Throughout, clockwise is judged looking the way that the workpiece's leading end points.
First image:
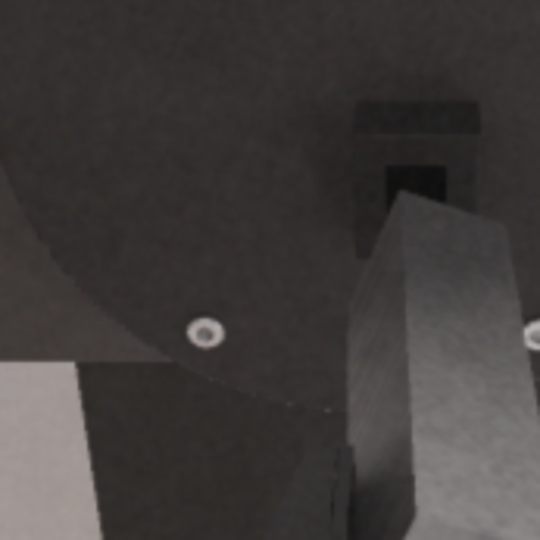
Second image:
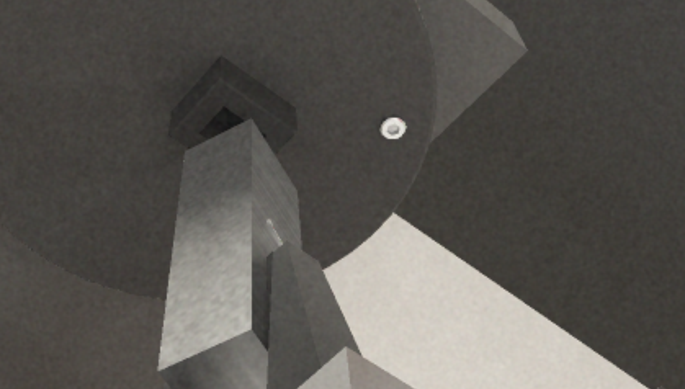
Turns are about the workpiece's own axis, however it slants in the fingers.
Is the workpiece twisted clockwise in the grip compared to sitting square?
Yes

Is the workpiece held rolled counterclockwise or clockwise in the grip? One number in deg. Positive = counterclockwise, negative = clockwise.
-22
